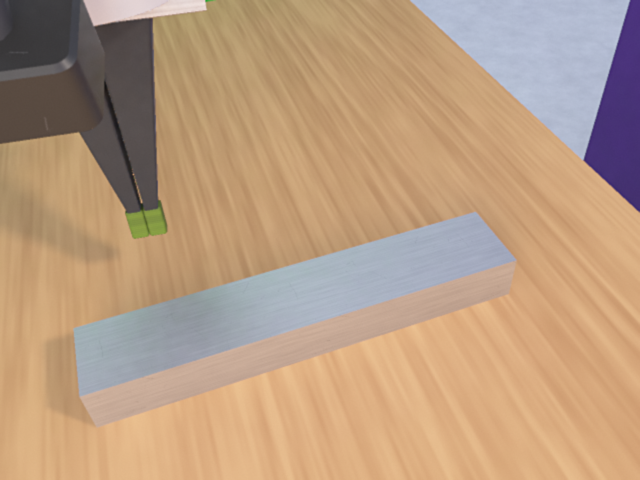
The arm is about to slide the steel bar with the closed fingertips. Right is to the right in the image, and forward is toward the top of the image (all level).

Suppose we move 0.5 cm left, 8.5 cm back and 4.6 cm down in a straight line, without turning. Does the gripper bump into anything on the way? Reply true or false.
true
